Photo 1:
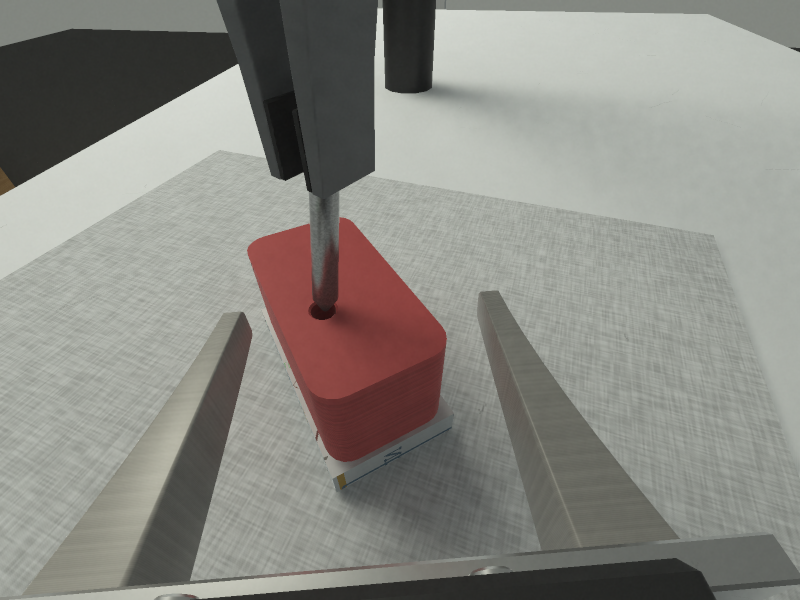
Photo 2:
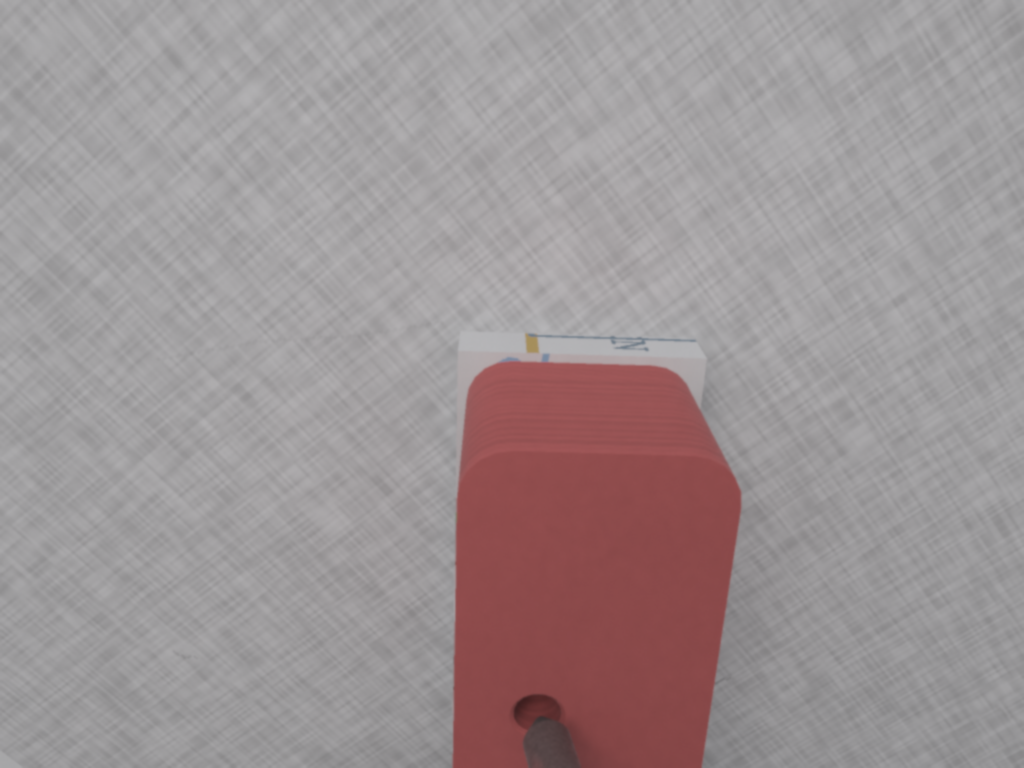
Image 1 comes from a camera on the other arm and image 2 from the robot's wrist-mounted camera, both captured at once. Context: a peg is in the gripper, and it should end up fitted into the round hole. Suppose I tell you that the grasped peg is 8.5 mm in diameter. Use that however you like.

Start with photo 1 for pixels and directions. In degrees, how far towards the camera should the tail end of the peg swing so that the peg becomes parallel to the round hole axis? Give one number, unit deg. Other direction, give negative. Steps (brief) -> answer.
Tip at (325, 309)
30 mm back along its center line: (324, 228)
If it were straight, that would be at (311, 235)
The difference has a component of 5.9 px further from the camera
At about 1.94 px/mm, that's 5.9 / 1.94 = 3.0 mm
Its tail end leans asin(3.0 / 30) = 6° that way, so its tip points nearer to the camera
Answer: 6

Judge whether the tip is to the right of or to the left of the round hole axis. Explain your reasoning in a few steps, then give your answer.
Tip at (325, 309), round hole at (323, 309)
Gap along the axis ≈ 0.3 mm
Pushed straight in, it lands at (325, 310)
Its miss has a component of 2.3 px to the right
Scale that way ≈ 3.0 px/mm
Offset = 2.3 / 3.0 = 0.8 mm
Answer: right

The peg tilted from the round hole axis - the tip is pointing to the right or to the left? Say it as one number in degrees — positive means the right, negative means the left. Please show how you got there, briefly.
Tip at (325, 309)
30 mm back along its center line: (324, 228)
If it were straight, that would be at (311, 235)
The difference has a component of 14.6 px to the right
At about 3.5 px/mm, that's 14.6 / 3.5 = 4.2 mm
Its tail end leans asin(4.2 / 30) = 8° that way, so its tip points to the left
Answer: -8
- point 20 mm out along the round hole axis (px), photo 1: (314, 263)
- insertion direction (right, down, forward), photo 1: [0.01, 0.72, 0.69]
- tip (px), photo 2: (540, 721)
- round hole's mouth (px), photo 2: (537, 716)
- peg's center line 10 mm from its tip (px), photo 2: (552, 760)
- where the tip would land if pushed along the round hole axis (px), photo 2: (540, 719)

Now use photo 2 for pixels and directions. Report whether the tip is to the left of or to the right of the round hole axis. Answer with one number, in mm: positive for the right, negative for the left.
0.5
